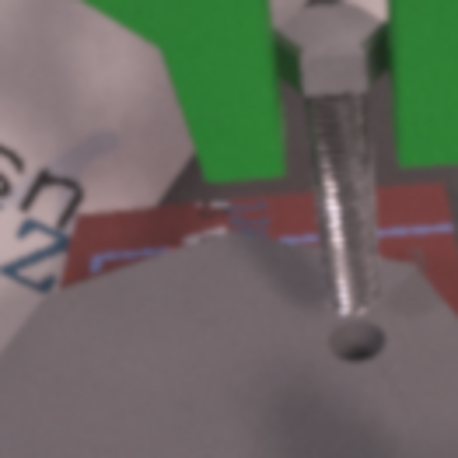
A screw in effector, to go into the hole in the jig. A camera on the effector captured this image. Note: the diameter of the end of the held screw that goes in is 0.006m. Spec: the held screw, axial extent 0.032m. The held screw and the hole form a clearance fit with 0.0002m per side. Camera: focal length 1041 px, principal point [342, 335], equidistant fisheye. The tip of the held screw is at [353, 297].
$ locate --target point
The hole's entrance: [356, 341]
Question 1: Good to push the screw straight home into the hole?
Yes. It's lined up and straight, so slide it straight in.
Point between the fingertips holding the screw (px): [339, 143]
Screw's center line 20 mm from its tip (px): [339, 138]
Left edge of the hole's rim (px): [327, 343]
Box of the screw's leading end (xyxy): [326, 279, 380, 315]
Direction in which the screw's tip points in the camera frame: [0.07, 0.72, 0.69]
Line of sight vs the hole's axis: 46°
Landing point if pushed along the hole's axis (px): [356, 341]
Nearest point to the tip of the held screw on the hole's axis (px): [353, 296]
